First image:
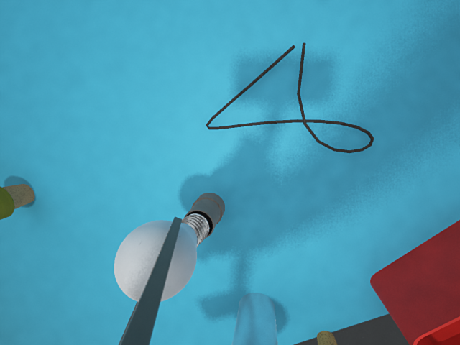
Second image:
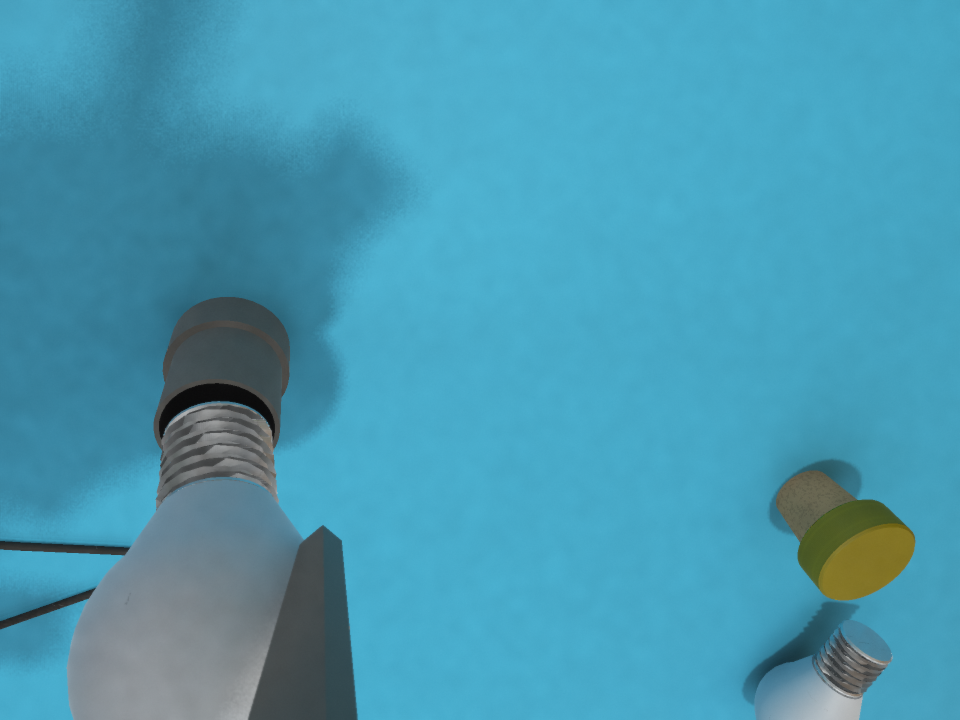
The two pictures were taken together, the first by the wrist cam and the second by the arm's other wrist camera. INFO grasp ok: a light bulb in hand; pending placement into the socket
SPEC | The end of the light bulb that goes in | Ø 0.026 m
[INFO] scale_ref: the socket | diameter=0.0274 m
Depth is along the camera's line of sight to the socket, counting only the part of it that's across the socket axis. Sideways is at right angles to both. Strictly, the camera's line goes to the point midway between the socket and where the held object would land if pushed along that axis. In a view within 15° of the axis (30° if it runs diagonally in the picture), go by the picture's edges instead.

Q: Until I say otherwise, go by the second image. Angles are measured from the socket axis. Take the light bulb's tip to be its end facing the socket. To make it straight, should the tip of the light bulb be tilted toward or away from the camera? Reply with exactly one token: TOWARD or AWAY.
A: AWAY

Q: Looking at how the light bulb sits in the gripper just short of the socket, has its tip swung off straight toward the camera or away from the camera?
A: Its tip has swung 8° toward the camera.

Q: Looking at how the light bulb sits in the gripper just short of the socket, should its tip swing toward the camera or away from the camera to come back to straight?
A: Its tip should swing 8° away from the camera.

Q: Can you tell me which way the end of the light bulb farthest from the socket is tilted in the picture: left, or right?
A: Right
